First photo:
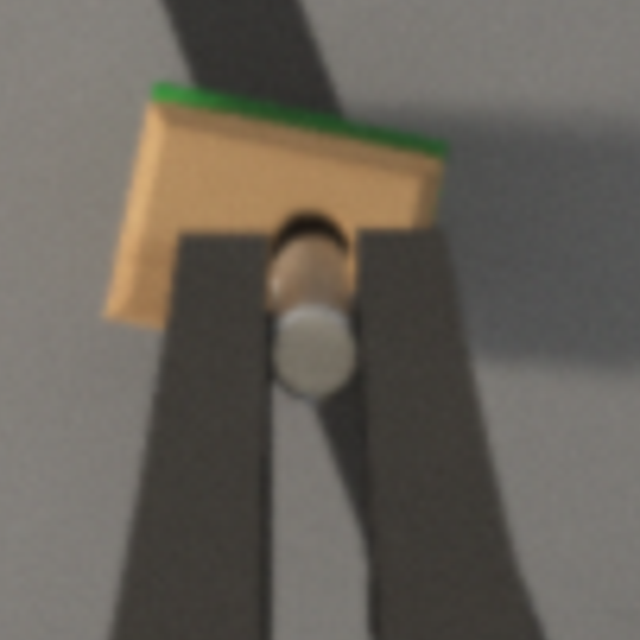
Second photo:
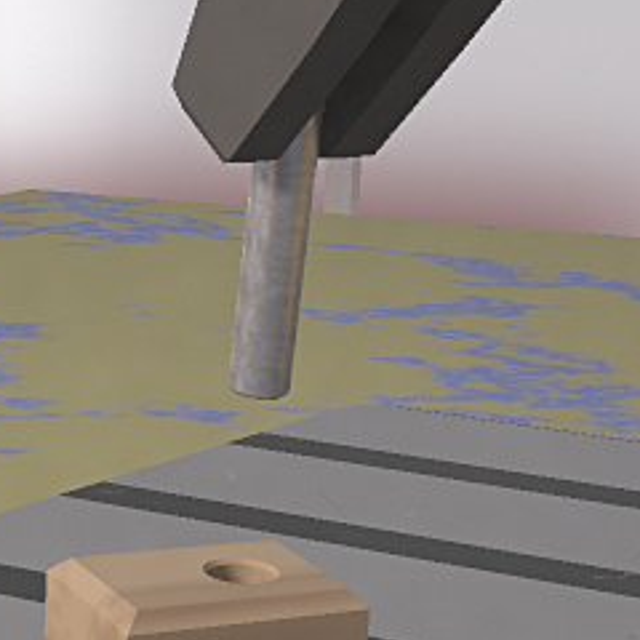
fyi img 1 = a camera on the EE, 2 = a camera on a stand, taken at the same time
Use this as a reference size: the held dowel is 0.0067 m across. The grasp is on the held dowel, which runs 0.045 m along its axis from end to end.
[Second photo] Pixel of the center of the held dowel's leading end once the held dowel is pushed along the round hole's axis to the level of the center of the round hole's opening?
[244, 572]
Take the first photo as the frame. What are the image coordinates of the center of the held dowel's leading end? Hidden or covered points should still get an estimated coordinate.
[312, 274]
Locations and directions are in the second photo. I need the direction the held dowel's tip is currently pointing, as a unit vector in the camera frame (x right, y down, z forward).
[-0.12, 0.92, 0.37]
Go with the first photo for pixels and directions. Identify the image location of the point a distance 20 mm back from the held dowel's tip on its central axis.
[313, 305]
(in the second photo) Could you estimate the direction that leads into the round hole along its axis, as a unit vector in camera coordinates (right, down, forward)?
[-0.09, 0.94, 0.34]
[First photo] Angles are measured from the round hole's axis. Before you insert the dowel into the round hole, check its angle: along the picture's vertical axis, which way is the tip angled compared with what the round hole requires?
Up
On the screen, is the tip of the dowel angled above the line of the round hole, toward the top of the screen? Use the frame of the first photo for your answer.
Yes
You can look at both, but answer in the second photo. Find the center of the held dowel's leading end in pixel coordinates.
[258, 391]
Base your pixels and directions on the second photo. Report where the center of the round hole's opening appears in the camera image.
[241, 570]
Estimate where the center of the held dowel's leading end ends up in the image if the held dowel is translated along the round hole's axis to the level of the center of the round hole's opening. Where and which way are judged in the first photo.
[312, 259]
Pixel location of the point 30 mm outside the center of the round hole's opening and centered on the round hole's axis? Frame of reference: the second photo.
[261, 305]
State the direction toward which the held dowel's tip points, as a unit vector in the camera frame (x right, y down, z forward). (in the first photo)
[0.03, 0.05, 1.00]
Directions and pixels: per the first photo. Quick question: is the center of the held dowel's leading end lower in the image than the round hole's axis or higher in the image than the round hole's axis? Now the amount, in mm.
lower, 1 mm
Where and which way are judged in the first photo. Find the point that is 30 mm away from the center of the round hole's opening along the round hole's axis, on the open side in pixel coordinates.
[312, 274]
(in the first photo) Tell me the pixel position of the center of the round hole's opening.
[312, 252]
